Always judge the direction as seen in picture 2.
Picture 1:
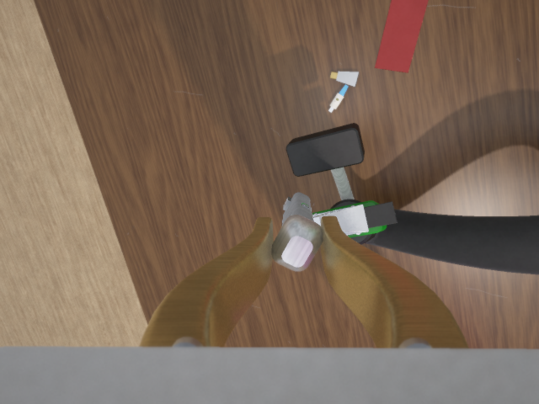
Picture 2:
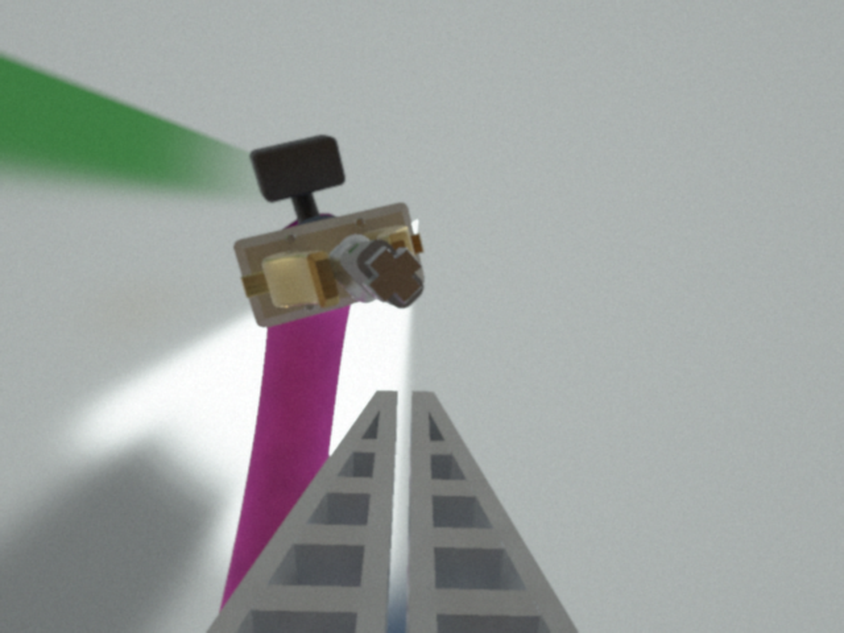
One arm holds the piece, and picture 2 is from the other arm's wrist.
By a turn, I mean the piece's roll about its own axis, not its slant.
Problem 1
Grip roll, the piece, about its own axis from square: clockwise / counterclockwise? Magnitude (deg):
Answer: Counterclockwise, 29°
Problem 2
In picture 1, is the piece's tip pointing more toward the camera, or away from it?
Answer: Away
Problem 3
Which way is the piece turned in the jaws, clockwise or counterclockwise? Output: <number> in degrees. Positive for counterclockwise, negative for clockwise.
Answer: 29
